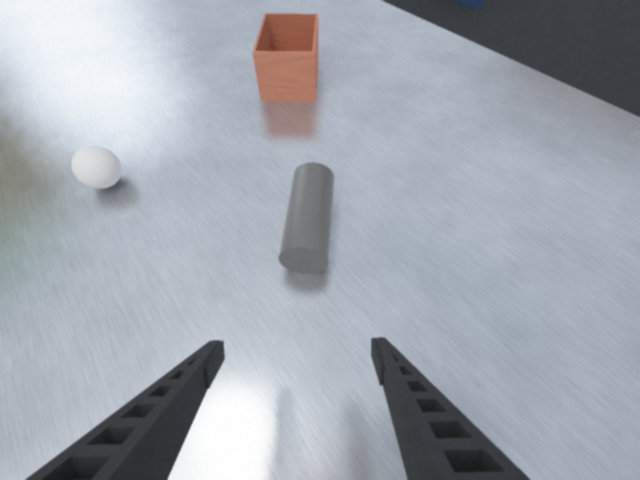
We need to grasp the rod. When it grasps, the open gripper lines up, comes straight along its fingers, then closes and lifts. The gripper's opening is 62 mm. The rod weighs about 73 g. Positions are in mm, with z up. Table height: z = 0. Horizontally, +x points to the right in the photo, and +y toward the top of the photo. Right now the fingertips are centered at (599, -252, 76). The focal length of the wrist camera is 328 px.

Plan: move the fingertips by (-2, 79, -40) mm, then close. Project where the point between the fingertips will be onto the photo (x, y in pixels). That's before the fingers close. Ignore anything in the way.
(303, 246)

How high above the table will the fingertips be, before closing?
36 mm

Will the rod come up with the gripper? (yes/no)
no
